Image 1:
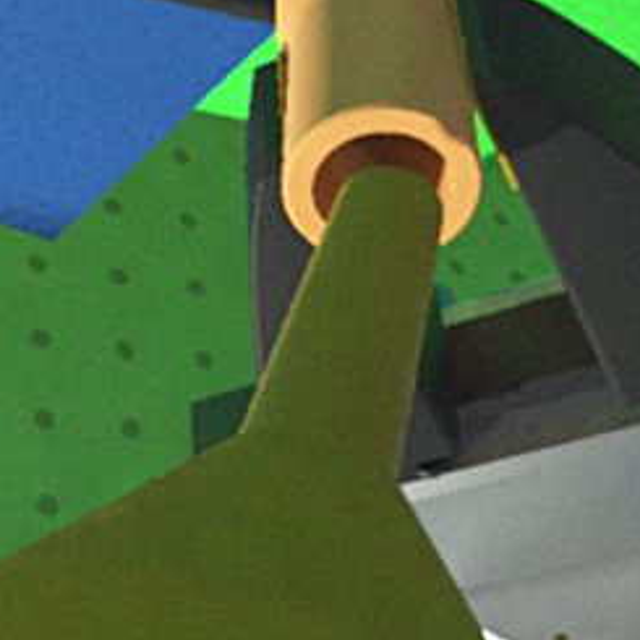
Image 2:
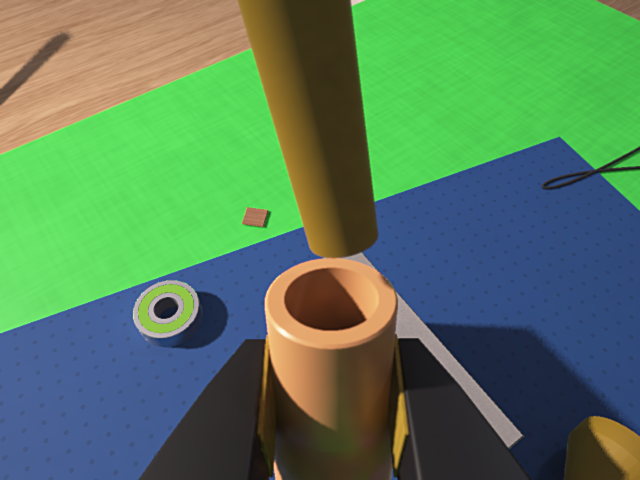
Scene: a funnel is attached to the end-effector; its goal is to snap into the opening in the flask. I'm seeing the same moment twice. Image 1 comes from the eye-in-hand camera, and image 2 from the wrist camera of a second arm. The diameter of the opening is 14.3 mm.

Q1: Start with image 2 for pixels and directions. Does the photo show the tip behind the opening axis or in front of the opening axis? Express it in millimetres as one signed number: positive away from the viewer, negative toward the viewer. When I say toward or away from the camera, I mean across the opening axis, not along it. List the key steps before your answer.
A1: Image 2: tip at x=343, y=239, opening at x=331, y=296
Image 1: tip at x=389, y=211, opening at x=382, y=189
Let g be the gap along the axis, d the offset away from image 2's camera, and s the offset to the right in image 2
s ≈ 1.9 mm
In image 2 it looks 8.4 mm out along the axis: 0.75 g + 0.67 d - 0.01 s = 8.4
In image 1 it looks 2.1 mm out along the axis: 0.61 g - 0.75 d - 0.26 s = 2.1
Solving: g = 8.3 mm, d = 3.3 mm
Answer: 3.3
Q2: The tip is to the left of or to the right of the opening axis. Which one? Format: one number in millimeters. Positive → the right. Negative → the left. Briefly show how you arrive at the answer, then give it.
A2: Tip at x=343, y=239, opening at x=331, y=296
Gap along the axis ≈ 8.3 mm
Pushed straight in, it lands at x=343, y=282
Its miss has a component of 12.1 px to the right
Scale that way ≈ 6.48 px/mm
Offset = 12.1 / 6.48 = 1.9 mm
Answer: 1.9
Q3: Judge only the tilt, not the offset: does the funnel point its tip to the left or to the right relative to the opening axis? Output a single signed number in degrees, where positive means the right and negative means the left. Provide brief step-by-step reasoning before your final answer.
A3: Tip at x=343, y=239
20 mm back along its center line: x=316, y=105
If it were straight, that would be at x=344, y=106
The difference has a component of 28.5 px to the left
At about 7.96 px/mm, that's 28.5 / 7.96 = 3.6 mm
Its back end leans asin(3.6 / 20) = 10° that way, so its tip points to the right
Answer: 10
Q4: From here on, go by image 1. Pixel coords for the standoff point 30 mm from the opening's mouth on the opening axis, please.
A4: x=389, y=404
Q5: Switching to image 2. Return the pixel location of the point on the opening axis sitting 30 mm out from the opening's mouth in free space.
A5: x=329, y=103
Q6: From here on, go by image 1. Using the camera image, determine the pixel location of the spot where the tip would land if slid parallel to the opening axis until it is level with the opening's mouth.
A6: x=387, y=159
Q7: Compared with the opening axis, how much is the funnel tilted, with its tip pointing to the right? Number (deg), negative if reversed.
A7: 11
